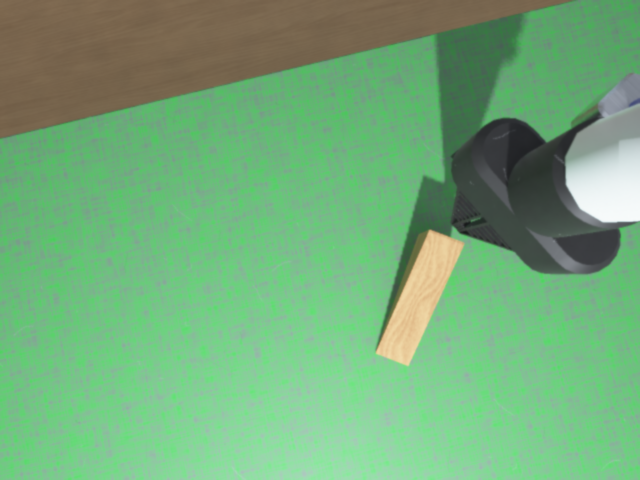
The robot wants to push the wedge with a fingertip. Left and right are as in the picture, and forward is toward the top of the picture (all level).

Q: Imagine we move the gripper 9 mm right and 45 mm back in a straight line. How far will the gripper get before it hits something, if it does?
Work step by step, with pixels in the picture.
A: Path of the gripper's tip: (458, 225) to (470, 276)
Height above the table: 29 mm to 29 mm
After 12 mm, a finger hits the wedge at (464, 243).
Answer: About 12 mm
